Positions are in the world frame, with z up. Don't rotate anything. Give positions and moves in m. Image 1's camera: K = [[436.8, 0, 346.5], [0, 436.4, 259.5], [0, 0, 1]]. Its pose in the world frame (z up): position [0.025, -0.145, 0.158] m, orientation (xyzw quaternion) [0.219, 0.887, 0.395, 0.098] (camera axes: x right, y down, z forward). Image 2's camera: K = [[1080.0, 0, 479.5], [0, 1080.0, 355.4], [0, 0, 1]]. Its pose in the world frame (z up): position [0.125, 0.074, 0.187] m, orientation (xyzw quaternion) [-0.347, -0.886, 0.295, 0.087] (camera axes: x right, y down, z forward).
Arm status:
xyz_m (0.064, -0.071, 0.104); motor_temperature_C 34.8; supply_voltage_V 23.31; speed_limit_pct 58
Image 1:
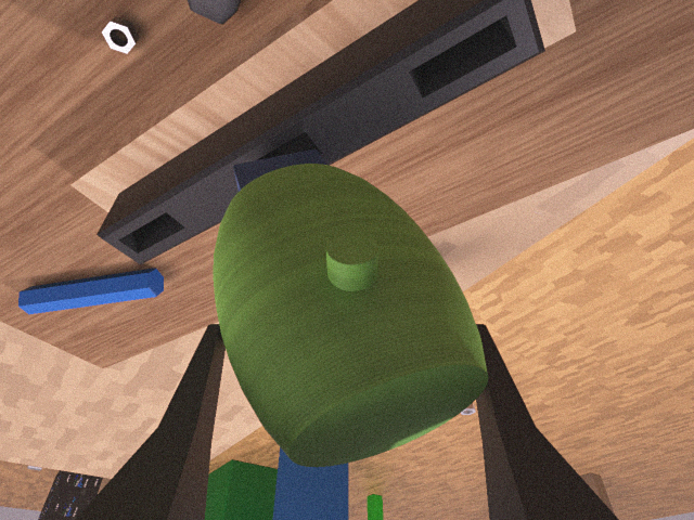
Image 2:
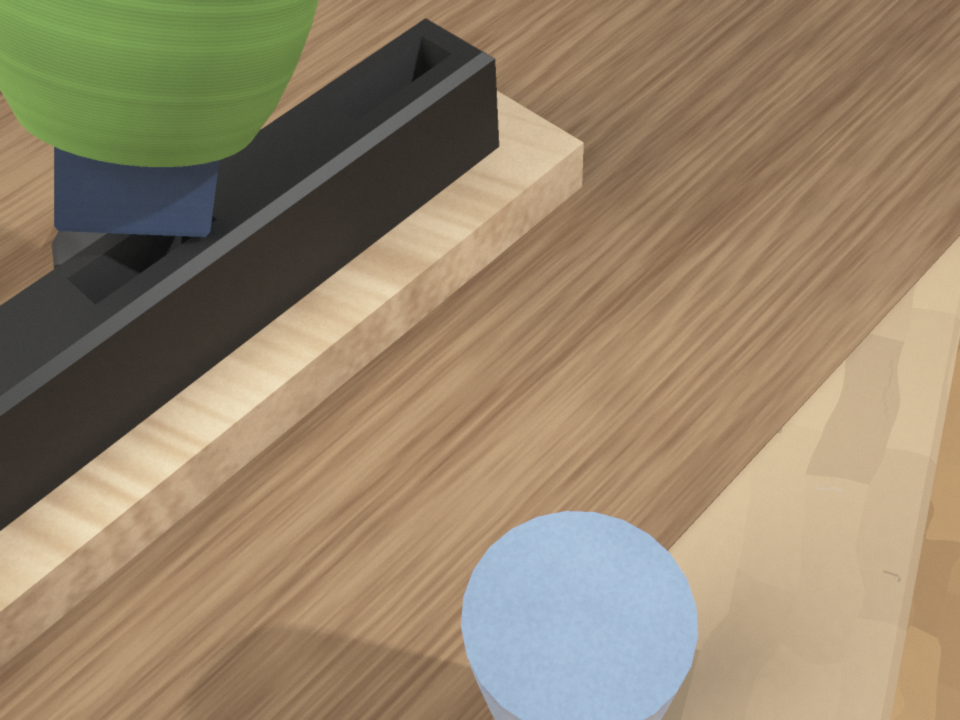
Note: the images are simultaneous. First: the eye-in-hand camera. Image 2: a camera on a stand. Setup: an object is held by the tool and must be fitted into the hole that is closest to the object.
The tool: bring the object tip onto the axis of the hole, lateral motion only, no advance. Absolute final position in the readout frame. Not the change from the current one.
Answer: (0.065, -0.069, 0.104)

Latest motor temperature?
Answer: 34.8 C
